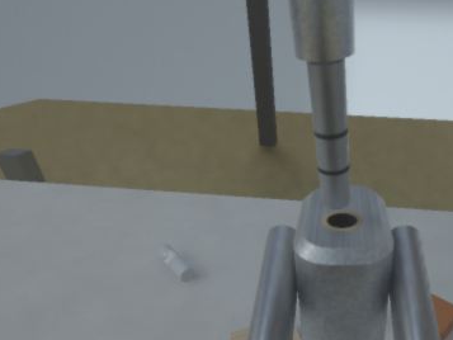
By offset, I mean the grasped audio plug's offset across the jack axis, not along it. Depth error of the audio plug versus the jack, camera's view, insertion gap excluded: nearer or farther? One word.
farther

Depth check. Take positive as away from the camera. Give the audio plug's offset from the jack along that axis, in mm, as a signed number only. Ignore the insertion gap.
+1.0

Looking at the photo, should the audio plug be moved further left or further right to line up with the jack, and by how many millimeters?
Further right, 1.2 mm

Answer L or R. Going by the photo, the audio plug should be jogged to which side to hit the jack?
R

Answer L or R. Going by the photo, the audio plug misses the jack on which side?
L

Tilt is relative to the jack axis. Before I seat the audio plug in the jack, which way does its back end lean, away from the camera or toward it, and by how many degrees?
Toward the camera, by 10 degrees.

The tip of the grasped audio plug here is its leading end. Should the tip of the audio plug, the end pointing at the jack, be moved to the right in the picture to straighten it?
No

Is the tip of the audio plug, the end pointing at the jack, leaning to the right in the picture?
Yes
